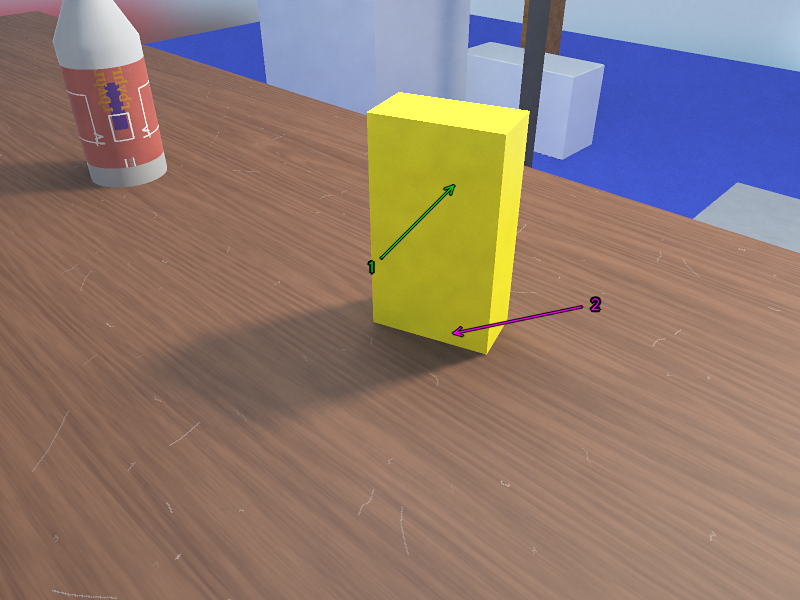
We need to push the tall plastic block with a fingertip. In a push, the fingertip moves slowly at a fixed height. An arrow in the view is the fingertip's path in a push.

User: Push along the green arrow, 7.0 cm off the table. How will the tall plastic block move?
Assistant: It starts to tip over.

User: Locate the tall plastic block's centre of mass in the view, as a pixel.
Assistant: [443, 226]
